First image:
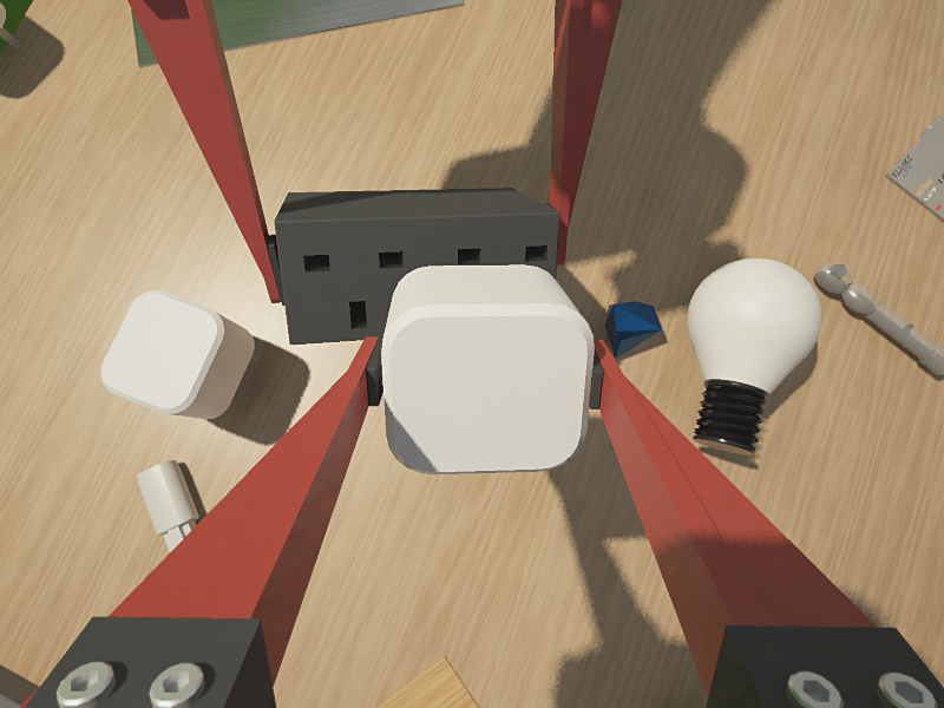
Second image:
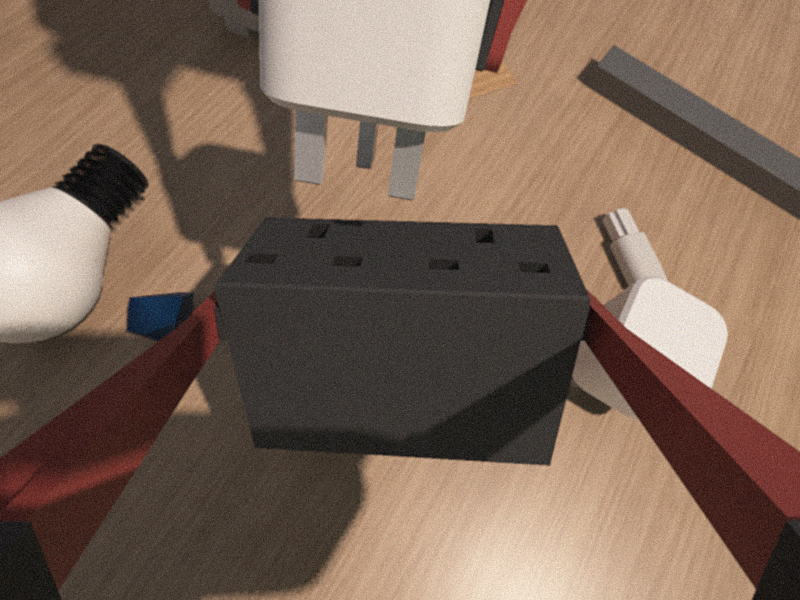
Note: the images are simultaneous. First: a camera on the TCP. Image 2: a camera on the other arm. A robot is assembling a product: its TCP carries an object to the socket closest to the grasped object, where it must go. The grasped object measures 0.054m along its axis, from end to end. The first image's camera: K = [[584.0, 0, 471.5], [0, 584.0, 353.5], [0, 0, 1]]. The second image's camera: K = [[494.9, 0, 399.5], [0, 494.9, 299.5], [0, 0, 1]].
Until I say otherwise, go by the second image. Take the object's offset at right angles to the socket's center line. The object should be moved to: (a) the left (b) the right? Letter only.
a
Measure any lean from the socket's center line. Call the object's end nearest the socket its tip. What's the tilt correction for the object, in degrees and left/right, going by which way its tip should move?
8° right
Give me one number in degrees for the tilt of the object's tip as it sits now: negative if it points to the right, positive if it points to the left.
+8°
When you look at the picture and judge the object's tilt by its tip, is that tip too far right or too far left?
The tip is too far left.
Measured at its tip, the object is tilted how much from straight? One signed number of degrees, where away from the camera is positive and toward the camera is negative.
+3°
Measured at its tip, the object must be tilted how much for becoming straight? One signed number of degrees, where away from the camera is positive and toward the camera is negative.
-3°
